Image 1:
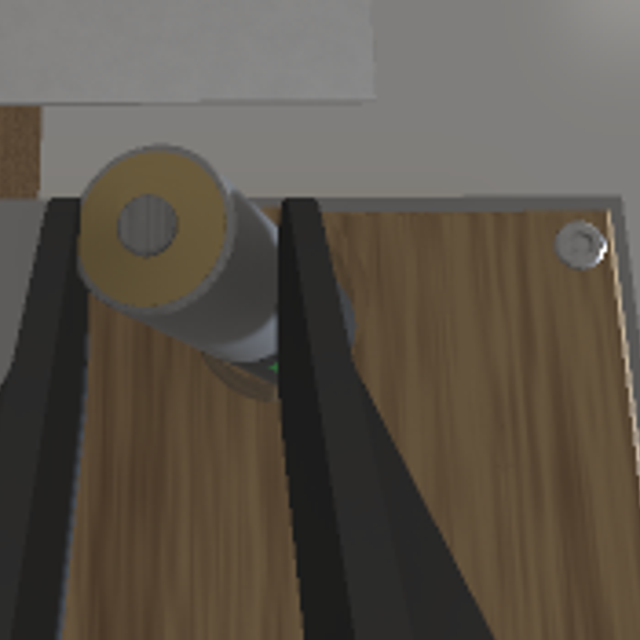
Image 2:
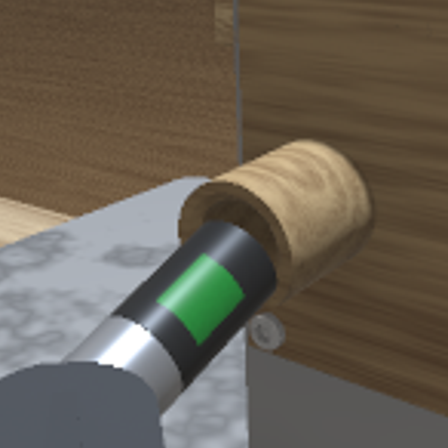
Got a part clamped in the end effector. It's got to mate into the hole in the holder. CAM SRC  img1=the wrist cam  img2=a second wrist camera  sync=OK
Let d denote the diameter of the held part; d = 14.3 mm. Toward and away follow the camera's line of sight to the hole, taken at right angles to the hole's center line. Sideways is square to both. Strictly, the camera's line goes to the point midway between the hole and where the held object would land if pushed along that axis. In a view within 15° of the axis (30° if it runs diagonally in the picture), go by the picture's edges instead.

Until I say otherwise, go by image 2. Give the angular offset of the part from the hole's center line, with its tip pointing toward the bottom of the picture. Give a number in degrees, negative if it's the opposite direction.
-13

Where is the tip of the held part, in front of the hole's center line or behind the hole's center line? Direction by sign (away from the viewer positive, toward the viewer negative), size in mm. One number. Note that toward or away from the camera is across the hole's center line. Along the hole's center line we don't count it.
-5

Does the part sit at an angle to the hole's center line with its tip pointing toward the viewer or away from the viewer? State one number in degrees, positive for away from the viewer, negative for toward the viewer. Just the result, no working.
-11

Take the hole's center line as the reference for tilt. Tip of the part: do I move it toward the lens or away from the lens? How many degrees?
Away from the lens, 11°

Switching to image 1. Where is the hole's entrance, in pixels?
(279, 292)

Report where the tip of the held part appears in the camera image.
(296, 327)

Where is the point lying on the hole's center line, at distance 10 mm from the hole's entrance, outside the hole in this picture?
(284, 277)

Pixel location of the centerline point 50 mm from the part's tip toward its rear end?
(150, 227)

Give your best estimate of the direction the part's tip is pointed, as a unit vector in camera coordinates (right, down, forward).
[0.32, 0.35, 0.88]

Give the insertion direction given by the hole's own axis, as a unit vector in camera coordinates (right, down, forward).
[0.03, 0.35, 0.94]

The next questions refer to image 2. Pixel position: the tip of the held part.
(237, 259)

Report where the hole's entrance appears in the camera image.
(232, 248)

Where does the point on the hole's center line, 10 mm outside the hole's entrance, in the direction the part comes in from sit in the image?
(192, 270)

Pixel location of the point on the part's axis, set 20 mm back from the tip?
(153, 345)

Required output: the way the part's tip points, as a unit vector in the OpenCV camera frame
[0.67, -0.51, 0.54]

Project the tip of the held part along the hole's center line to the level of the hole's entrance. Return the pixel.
(259, 246)

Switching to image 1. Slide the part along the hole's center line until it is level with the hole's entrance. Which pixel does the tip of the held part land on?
(293, 333)

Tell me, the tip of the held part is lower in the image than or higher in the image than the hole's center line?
Lower
